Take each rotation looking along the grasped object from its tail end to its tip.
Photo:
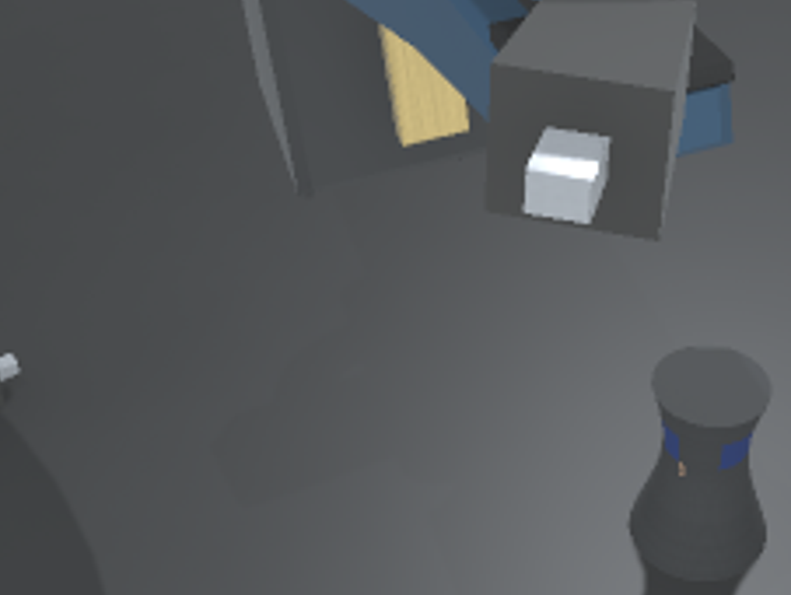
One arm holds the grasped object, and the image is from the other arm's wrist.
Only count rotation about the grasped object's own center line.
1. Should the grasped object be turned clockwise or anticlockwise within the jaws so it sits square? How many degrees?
Clockwise, 9 degrees
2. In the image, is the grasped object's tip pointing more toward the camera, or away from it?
Toward
